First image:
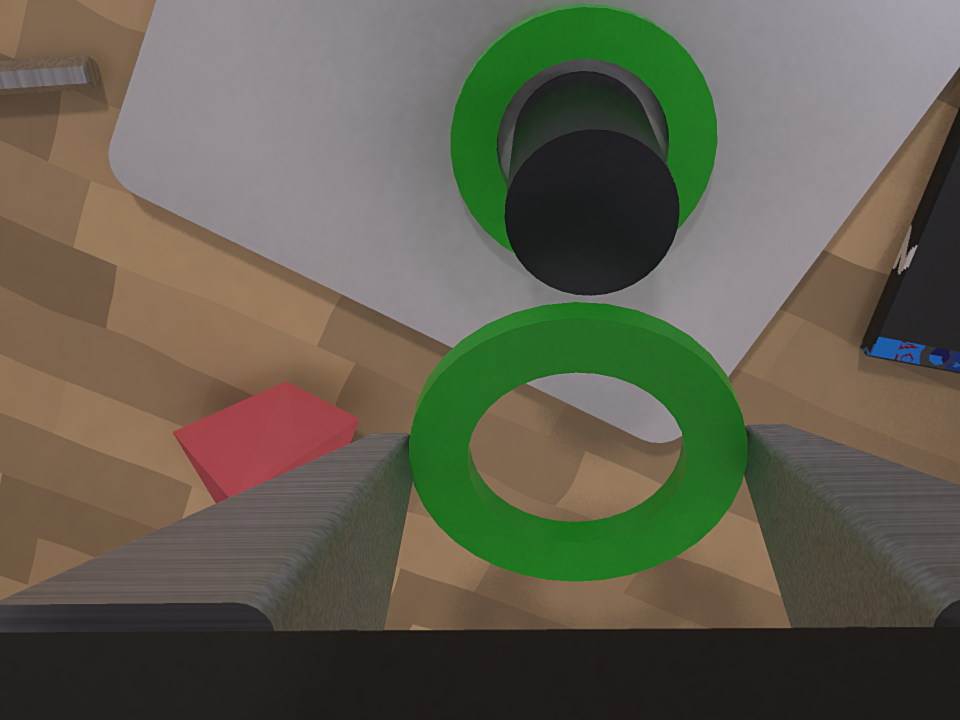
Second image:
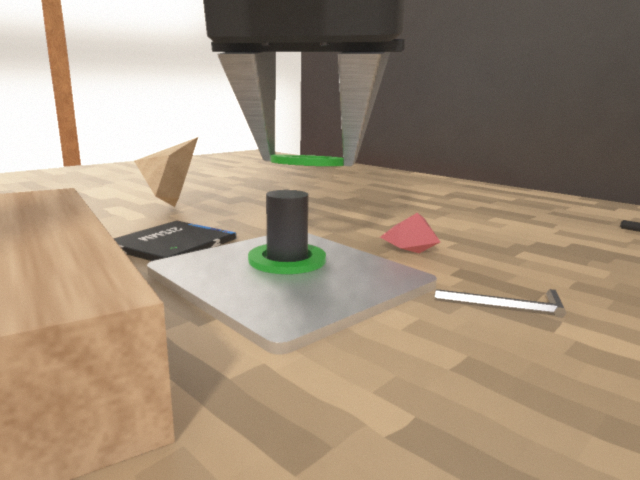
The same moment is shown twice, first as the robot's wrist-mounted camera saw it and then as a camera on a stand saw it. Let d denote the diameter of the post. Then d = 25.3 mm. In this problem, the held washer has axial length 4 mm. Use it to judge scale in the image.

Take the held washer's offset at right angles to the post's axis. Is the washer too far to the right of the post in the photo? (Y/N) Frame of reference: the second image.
Y
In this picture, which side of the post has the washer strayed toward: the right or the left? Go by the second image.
It has strayed toward the right.
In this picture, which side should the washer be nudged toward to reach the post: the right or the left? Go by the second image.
It should be nudged toward the left.
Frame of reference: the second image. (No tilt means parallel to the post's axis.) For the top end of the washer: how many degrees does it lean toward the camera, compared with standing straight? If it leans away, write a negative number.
-5°
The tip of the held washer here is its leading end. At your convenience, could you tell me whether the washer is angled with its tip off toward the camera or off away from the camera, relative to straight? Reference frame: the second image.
Toward
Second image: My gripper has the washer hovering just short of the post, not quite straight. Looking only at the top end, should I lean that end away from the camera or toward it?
Toward the camera.
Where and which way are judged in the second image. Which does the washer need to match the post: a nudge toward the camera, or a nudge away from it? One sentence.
It needs a nudge toward the camera.
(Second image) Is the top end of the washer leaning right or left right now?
Right
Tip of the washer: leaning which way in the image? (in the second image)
Left
